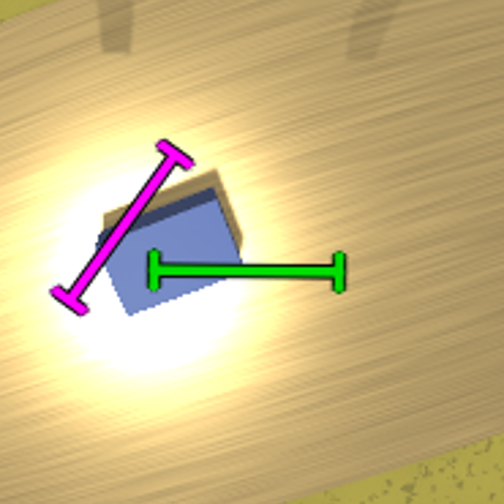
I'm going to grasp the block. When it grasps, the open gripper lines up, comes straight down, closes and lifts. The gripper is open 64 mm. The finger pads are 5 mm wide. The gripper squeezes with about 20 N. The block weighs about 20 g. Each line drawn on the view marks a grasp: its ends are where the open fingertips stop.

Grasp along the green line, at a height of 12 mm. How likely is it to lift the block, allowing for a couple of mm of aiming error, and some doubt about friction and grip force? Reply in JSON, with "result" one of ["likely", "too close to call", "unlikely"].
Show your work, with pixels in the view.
Open fingertips: (154, 269) and (339, 272)
Way in: a finger hits the block at (150, 282).
Answer: {"result": "unlikely"}
